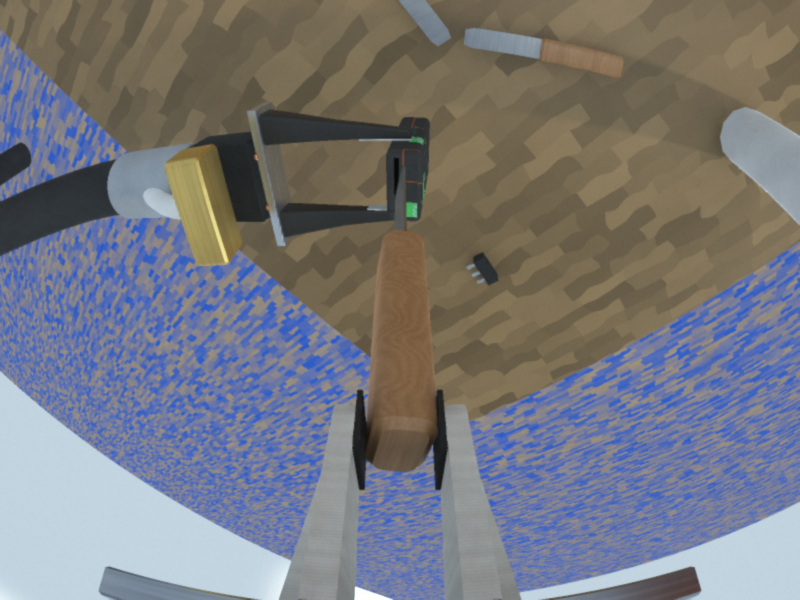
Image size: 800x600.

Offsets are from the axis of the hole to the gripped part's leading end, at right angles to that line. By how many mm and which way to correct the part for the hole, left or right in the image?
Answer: 2.0 mm left
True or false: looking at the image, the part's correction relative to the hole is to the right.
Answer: False
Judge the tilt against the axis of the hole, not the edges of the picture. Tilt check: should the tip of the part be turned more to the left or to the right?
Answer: right
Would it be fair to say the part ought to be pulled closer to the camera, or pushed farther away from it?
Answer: pushed
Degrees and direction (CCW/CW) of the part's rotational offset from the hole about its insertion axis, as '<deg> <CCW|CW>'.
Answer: 11.2 CW
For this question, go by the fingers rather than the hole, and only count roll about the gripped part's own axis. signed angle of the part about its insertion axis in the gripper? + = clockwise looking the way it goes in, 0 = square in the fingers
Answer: +11.2°
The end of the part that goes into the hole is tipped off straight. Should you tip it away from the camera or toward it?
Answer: toward
